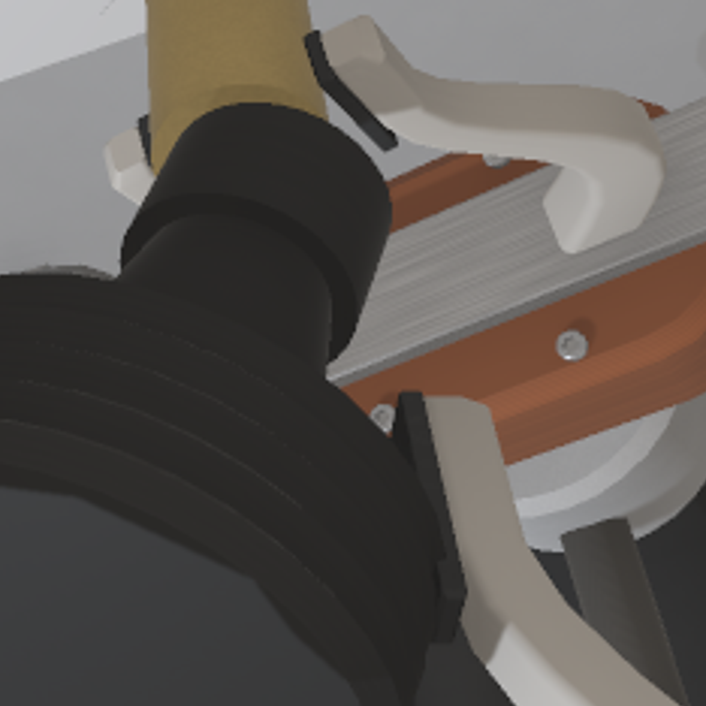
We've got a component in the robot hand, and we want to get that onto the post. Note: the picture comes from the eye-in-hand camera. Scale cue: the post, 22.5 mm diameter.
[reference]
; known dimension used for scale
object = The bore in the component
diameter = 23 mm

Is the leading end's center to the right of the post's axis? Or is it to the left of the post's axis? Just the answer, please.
right
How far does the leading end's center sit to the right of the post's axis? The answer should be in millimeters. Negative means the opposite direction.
3.8
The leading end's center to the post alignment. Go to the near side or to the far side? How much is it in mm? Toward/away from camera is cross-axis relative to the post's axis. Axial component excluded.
1.5 mm to the far side
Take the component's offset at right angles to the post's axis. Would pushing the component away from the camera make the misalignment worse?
No
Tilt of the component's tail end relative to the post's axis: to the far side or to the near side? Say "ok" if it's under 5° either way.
ok
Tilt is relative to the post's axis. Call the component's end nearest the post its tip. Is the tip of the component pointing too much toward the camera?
No
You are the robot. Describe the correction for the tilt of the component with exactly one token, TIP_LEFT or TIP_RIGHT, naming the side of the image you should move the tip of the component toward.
TIP_LEFT
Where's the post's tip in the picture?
[242, 156]
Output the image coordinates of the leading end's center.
[278, 195]
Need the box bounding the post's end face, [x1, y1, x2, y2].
[151, 84, 332, 222]
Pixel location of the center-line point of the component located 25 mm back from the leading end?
[212, 342]
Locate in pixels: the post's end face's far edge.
[250, 221]
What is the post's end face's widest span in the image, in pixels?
182
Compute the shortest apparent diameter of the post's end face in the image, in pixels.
137
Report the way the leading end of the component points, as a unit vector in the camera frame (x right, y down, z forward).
[0.35, -0.62, 0.70]
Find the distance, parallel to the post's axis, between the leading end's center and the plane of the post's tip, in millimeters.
9.5 mm
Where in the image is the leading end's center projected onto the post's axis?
[247, 208]
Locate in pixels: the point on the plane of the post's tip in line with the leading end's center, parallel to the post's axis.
[271, 143]
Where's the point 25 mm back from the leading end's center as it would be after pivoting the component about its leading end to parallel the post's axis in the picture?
[299, 355]
